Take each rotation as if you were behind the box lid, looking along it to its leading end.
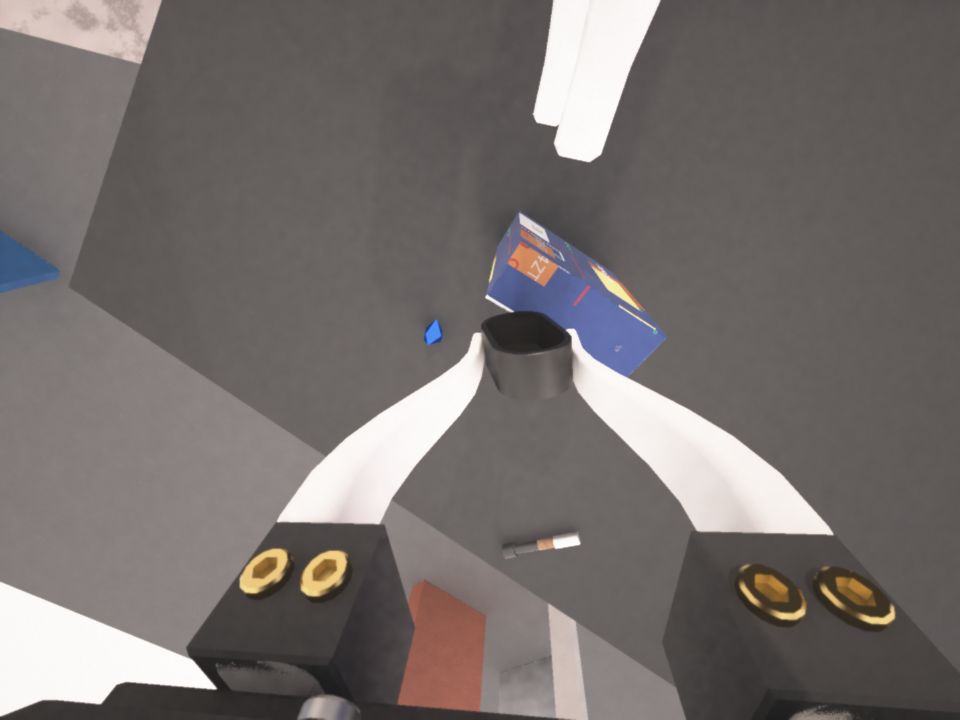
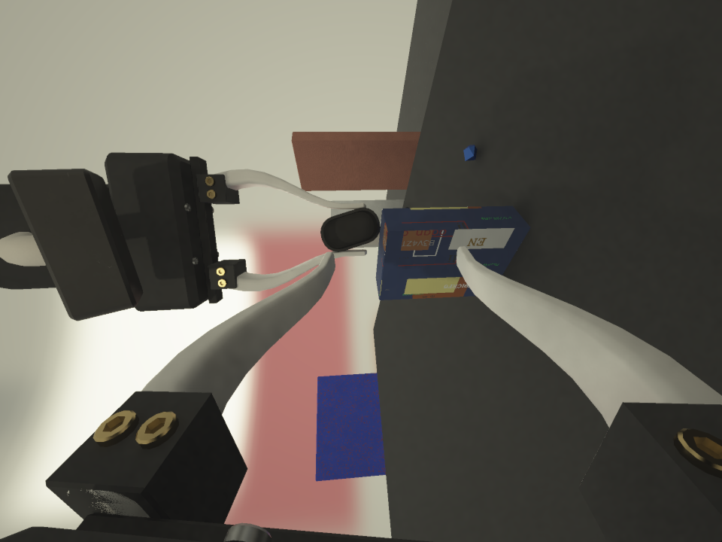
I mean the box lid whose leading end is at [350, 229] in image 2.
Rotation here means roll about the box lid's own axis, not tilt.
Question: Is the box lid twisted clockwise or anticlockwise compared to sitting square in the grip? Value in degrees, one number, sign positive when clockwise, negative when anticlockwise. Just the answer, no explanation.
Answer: 16
